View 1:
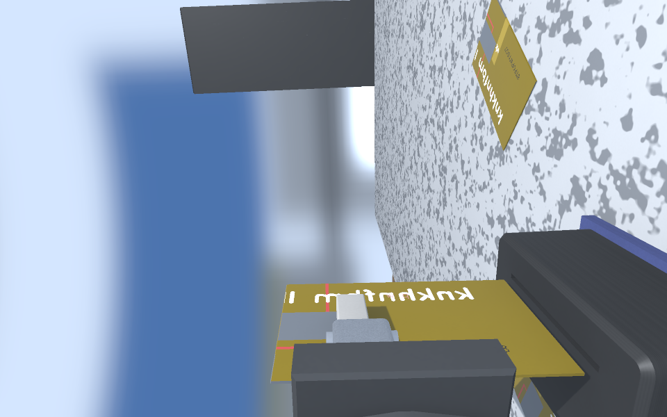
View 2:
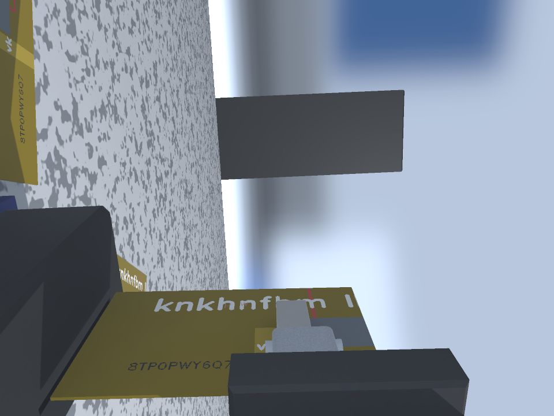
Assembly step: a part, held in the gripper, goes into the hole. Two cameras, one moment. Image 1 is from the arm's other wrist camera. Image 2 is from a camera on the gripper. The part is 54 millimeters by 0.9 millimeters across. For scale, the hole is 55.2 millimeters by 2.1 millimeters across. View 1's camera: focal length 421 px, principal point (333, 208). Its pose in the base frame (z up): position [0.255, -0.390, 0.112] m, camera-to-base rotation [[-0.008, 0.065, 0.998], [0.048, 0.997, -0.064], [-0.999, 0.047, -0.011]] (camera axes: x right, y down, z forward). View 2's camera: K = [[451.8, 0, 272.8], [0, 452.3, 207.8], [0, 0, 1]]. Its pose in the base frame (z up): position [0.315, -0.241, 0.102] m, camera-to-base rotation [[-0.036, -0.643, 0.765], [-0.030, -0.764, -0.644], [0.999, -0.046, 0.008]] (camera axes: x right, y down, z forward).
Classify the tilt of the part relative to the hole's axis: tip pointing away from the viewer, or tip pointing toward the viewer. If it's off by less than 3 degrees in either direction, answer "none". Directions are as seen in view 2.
none
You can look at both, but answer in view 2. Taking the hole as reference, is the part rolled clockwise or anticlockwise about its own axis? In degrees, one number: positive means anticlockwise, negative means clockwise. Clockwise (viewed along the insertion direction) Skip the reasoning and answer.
0
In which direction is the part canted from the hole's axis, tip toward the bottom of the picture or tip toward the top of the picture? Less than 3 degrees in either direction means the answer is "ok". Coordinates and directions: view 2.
ok
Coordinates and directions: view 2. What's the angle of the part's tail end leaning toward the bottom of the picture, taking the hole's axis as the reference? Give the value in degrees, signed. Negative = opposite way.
1
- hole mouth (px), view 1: (546, 313)
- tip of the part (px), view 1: (537, 319)
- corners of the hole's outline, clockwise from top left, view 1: (511, 273), (598, 365), (597, 372), (511, 278)
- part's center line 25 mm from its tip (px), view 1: (463, 320)
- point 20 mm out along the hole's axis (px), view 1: (486, 316)
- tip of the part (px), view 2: (89, 336)
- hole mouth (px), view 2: (81, 345)
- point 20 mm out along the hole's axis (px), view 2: (146, 342)
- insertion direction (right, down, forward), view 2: [-1.00, 0.05, -0.01]
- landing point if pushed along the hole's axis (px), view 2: (81, 336)
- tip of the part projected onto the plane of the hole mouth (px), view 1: (544, 318)
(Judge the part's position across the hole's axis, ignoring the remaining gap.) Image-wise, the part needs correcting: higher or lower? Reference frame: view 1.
Higher
